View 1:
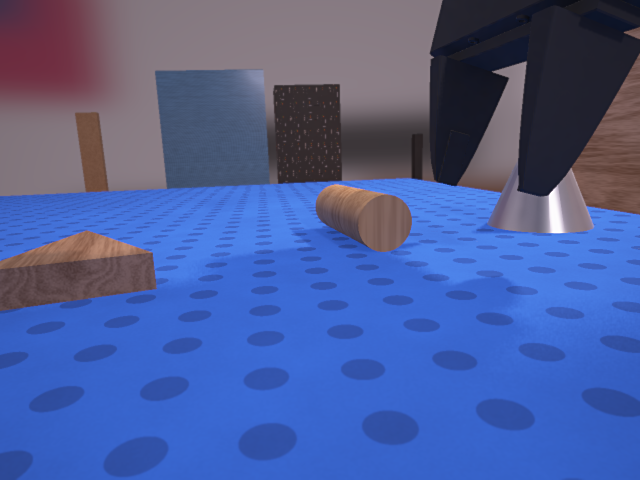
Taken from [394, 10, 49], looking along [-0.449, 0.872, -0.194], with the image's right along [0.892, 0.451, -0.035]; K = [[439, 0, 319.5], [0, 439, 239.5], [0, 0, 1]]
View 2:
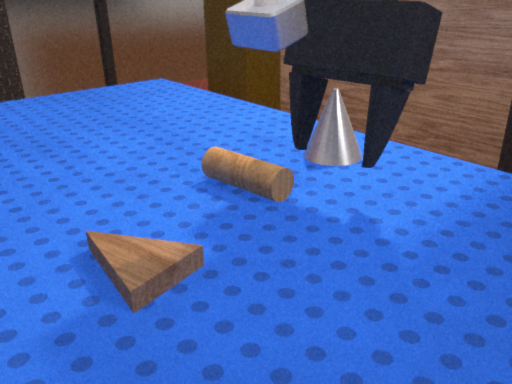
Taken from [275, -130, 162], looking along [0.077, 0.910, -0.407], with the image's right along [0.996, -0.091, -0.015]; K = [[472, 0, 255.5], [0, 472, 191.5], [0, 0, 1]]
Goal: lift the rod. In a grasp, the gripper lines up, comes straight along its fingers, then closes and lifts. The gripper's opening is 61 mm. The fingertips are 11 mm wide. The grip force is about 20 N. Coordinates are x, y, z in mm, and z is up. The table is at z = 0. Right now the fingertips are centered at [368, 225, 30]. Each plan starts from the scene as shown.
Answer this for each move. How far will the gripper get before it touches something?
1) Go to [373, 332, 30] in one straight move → About 92 mm
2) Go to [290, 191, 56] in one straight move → All the way
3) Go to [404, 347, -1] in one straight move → About 55 mm
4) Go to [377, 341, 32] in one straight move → About 93 mm
